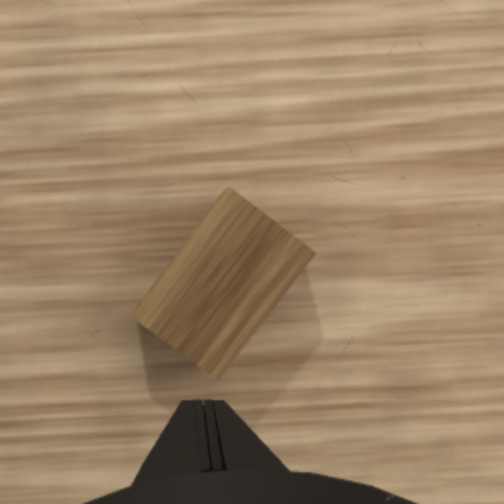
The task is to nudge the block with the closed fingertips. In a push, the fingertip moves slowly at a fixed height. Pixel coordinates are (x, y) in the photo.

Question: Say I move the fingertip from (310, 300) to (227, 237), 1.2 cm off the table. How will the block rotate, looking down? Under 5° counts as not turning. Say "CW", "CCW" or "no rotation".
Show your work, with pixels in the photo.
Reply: In the photo, it goes mostly left.
The center of mass is at (220, 282).
The push's line passes above the center of mass.
Pushing left, above the center of mass, turns it counterclockwise.
Answer: CCW
